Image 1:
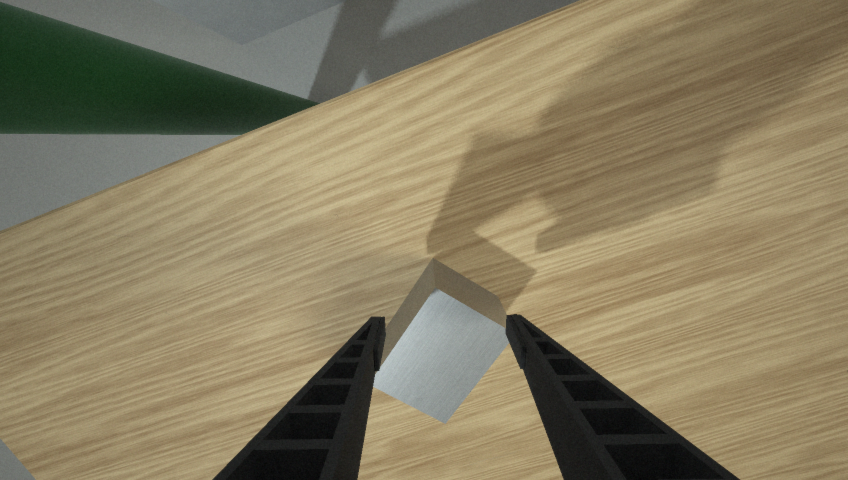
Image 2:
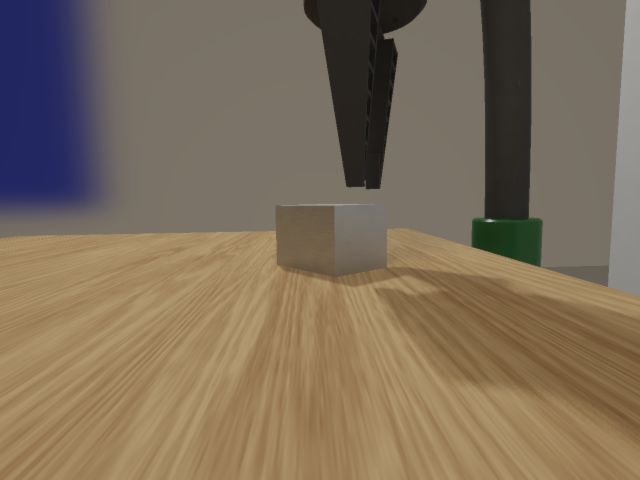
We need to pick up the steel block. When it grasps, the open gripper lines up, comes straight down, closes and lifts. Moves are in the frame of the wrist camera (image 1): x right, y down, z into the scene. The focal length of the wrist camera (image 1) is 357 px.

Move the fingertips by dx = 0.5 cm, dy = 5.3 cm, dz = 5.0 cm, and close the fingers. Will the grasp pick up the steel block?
No.
